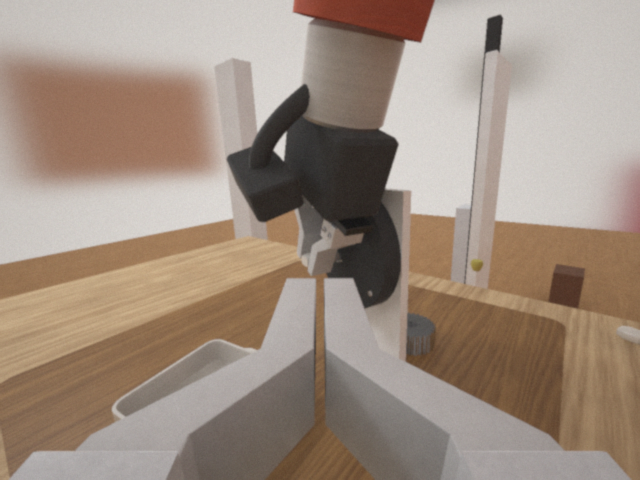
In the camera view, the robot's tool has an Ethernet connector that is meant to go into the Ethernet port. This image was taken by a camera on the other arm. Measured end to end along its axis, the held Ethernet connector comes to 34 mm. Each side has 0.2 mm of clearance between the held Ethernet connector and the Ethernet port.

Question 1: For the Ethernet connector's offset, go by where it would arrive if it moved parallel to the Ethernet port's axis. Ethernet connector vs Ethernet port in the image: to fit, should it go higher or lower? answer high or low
low

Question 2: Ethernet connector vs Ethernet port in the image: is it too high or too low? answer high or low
high

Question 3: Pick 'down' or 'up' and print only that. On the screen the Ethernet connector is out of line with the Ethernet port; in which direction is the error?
up
